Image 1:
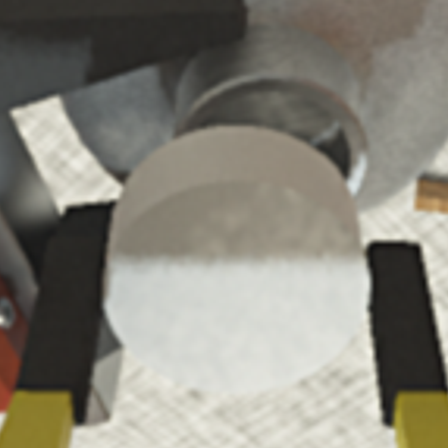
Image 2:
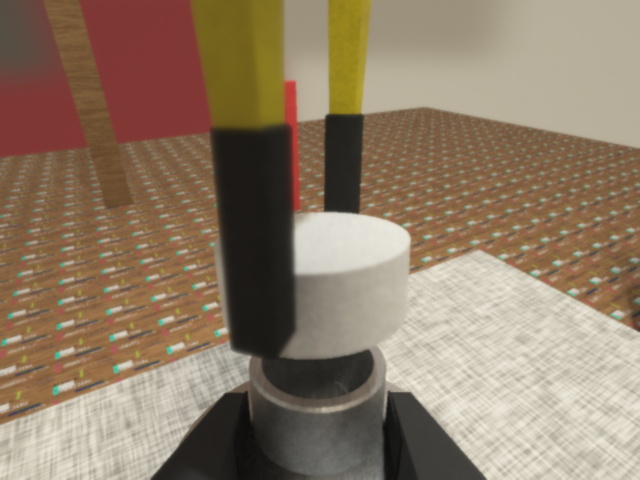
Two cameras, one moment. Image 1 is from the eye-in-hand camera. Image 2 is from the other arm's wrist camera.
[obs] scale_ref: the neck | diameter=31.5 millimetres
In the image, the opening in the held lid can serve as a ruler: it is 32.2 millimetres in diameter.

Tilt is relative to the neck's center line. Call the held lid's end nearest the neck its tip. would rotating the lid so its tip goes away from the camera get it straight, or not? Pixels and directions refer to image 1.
no

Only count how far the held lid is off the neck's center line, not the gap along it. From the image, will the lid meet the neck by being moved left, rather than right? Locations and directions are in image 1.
No

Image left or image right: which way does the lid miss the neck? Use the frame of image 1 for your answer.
Image left

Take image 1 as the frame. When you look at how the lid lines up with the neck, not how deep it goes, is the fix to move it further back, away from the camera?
No

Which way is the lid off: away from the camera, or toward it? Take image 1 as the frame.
away

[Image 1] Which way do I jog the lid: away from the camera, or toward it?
toward
